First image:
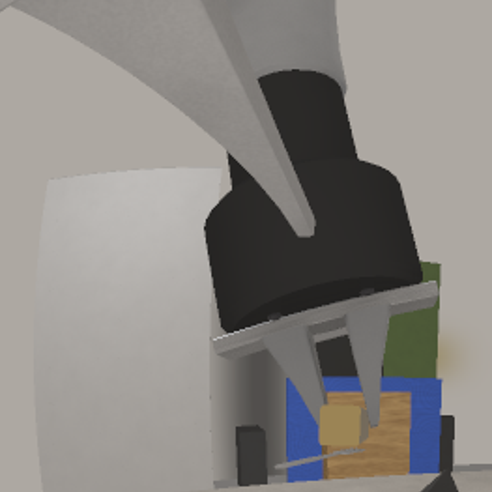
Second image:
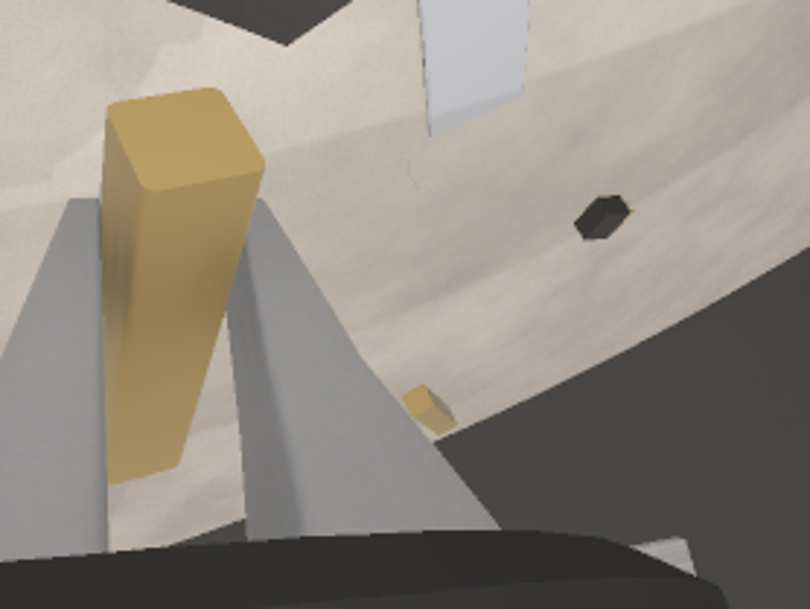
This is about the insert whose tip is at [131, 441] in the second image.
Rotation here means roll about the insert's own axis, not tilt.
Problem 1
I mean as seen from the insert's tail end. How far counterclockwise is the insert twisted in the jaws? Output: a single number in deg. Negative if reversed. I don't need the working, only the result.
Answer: 16
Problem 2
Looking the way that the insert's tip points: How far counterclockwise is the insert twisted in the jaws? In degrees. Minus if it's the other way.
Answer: 16
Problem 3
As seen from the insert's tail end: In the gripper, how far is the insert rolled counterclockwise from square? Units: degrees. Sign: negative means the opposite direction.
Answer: 16
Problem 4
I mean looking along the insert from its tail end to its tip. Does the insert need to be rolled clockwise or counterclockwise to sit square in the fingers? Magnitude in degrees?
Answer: 16 degrees clockwise
